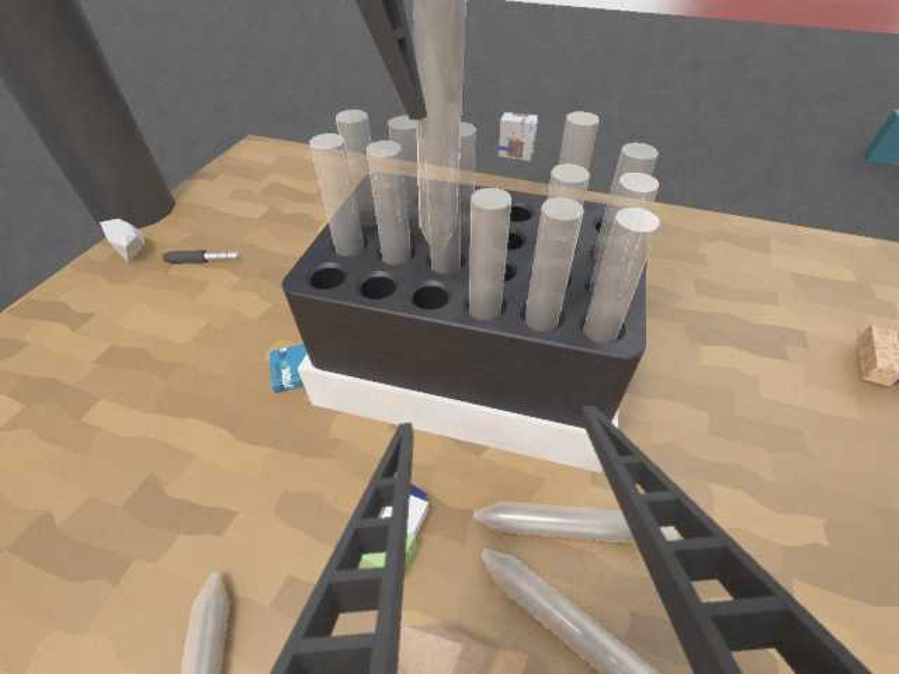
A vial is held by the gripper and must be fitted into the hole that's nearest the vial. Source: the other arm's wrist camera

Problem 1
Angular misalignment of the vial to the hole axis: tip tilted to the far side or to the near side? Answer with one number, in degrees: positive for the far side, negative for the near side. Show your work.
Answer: Tip at (437, 251)
50 mm back along its center line: (438, 151)
If it were straight, that would be at (433, 149)
The difference has a component of 2.0 px to the near side
At about 1.18 px/mm, that's 2.0 / 1.18 = 1.7 mm
Its top leans asin(1.7 / 50) = 2° that way, so its tip points to the far side
So: 2
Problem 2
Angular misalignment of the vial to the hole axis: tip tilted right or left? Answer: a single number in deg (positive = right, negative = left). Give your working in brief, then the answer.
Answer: Tip at (437, 251)
50 mm back along its center line: (438, 151)
If it were straight, that would be at (433, 149)
The difference has a component of 4.8 px right
At about 2.5 px/mm, that's 4.8 / 2.5 = 1.9 mm
Its top leans asin(1.9 / 50) = 2° that way, so its tip points left
So: -2
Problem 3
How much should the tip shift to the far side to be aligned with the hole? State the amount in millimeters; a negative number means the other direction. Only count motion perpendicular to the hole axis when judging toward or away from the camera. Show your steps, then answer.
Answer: Tip at (437, 251), hole at (430, 294)
Gap along the axis ≈ 28.0 mm
Pushed straight in, it lands at (439, 294)
Its miss has a component of 0.5 px to the near side
Scale that way ≈ 1.28 px/mm
Offset = 0.5 / 1.28 = 0.4 mm
So: 0.4
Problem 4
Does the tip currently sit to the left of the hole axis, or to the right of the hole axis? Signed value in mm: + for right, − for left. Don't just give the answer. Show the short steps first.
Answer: Tip at (437, 251), hole at (430, 294)
Gap along the axis ≈ 28.0 mm
Pushed straight in, it lands at (439, 294)
Its miss has a component of 9.3 px right
Scale that way ≈ 1.9 px/mm
Offset = 9.3 / 1.9 = 4.9 mm
So: 4.9
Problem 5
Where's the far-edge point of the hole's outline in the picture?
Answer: (429, 282)
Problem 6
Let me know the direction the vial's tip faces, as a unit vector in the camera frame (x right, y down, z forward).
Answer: [-0.04, 0.63, 0.77]
